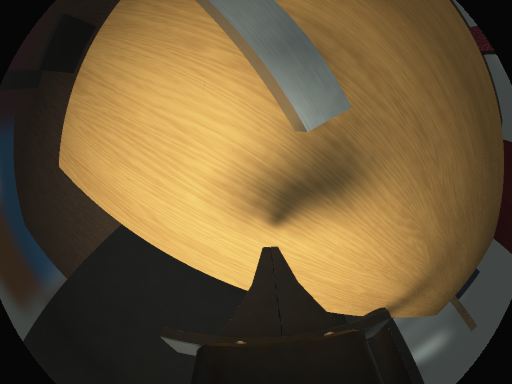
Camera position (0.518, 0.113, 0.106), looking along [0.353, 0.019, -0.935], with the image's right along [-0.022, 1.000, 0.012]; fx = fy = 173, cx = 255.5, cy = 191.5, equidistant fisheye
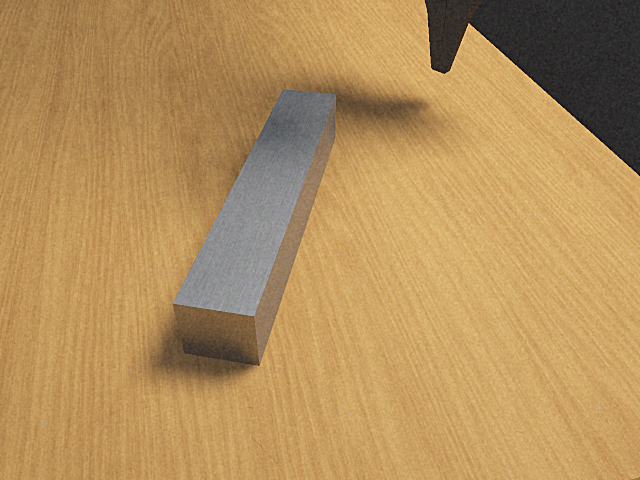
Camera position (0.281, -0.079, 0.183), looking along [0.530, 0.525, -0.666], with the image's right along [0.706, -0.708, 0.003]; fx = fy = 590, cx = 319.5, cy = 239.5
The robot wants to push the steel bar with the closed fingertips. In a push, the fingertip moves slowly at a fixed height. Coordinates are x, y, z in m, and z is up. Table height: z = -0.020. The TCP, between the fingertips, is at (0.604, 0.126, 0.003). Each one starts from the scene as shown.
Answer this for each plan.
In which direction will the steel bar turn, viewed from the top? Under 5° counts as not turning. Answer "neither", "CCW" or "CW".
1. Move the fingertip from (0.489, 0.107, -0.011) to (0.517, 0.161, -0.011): CCW
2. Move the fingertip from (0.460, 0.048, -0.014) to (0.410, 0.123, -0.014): CW
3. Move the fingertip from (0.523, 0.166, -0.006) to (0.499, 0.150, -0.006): neither
